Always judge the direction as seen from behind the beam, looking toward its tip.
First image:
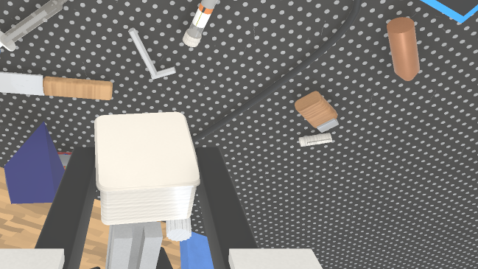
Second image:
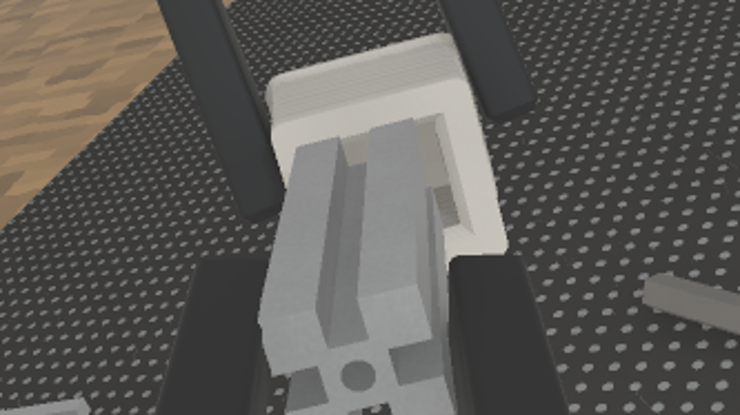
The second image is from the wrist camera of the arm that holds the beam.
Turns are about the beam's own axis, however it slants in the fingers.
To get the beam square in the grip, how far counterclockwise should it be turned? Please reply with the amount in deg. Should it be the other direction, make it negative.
-14.8
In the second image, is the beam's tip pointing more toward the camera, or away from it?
away
